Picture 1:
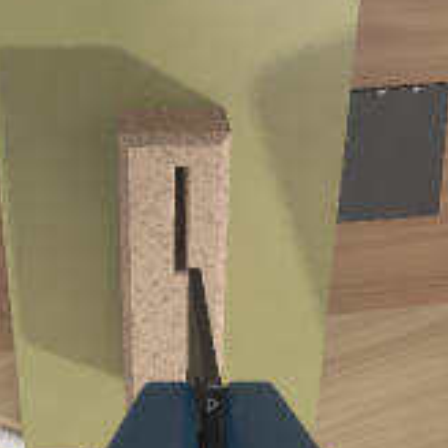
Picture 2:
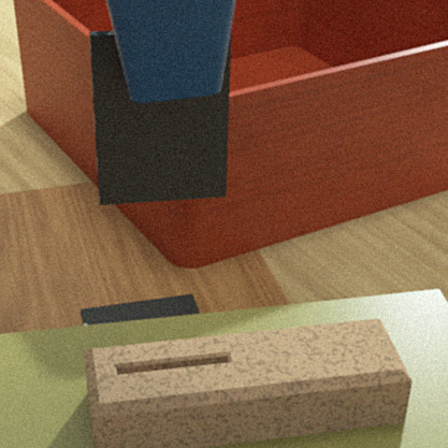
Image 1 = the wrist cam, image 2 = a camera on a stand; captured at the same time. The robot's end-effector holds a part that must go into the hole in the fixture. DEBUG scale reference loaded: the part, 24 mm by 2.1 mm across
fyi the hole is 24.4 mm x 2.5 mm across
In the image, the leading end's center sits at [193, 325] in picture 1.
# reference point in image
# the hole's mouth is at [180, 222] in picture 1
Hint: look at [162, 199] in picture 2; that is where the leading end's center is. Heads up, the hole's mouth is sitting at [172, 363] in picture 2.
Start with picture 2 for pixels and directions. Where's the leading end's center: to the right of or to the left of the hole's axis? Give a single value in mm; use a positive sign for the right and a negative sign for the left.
-1.0

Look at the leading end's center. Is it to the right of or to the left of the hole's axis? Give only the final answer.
Left

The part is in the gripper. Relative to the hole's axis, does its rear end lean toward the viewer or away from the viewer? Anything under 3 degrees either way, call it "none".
none
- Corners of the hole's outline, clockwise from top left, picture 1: [174, 167], [187, 166], [185, 273], [173, 273]
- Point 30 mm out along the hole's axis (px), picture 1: [189, 299]
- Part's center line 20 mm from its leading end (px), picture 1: [203, 396]
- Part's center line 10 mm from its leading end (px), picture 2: [162, 150]
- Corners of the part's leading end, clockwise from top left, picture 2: [98, 200], [224, 192], [226, 197], [99, 205]
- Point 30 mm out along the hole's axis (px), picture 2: [169, 245]
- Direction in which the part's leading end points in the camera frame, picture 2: [-0.03, 0.79, 0.62]
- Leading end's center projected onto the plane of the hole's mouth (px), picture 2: [168, 364]
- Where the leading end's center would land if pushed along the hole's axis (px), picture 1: [179, 217]
